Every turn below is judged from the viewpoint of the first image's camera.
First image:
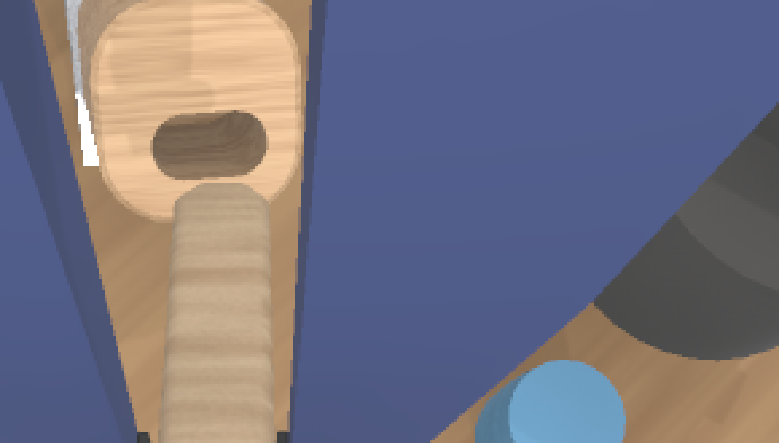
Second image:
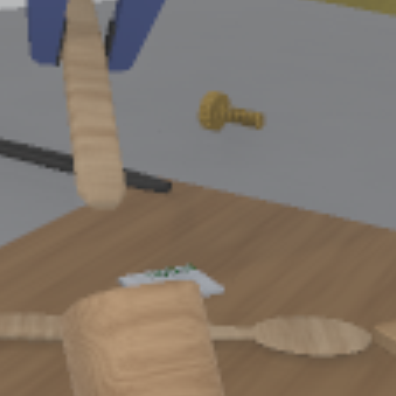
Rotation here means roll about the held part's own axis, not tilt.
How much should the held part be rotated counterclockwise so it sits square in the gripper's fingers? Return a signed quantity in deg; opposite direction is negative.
0

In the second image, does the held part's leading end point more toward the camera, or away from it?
toward
